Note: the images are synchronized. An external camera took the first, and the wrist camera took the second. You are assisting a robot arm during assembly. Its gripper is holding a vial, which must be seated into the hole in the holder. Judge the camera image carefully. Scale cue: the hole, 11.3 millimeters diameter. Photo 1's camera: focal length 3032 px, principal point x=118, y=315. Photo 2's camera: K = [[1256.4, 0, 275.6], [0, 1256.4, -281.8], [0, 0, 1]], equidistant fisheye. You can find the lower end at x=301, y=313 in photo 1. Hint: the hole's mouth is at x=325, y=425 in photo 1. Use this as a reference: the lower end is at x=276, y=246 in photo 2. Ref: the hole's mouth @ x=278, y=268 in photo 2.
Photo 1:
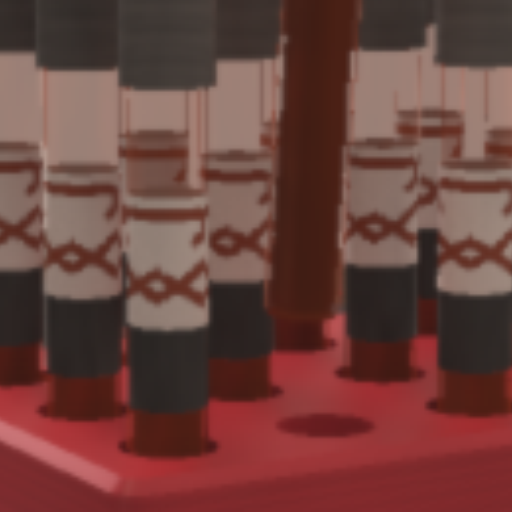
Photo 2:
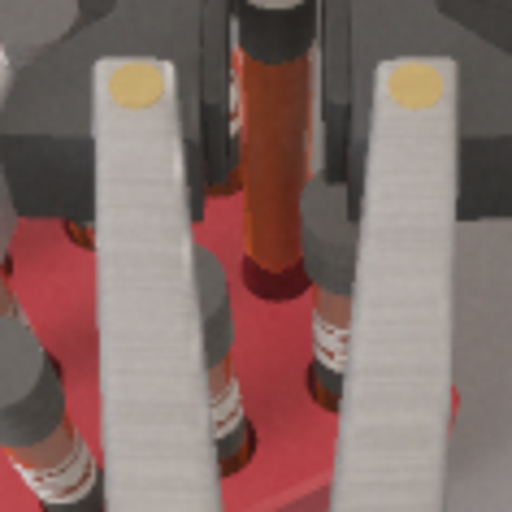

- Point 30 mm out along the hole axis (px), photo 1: x=327, y=164
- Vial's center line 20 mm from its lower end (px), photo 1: x=312, y=138
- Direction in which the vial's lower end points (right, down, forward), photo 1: [-0.05, 0.97, 0.23]
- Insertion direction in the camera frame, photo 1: [0.01, 0.98, 0.20]
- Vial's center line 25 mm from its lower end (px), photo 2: x=276, y=146
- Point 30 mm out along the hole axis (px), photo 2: x=269, y=168
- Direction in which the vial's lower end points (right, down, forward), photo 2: [0.00, 0.81, 0.59]
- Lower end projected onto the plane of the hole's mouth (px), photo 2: x=279, y=285
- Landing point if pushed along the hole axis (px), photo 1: x=300, y=425

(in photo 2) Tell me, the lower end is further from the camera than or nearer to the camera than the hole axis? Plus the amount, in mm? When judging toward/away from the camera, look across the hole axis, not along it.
3 mm nearer

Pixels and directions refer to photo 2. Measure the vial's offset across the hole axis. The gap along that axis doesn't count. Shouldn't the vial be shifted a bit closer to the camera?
No

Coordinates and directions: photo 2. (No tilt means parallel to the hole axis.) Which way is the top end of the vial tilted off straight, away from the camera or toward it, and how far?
Away from the camera, 3 degrees

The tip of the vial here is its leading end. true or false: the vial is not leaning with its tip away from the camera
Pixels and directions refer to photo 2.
true
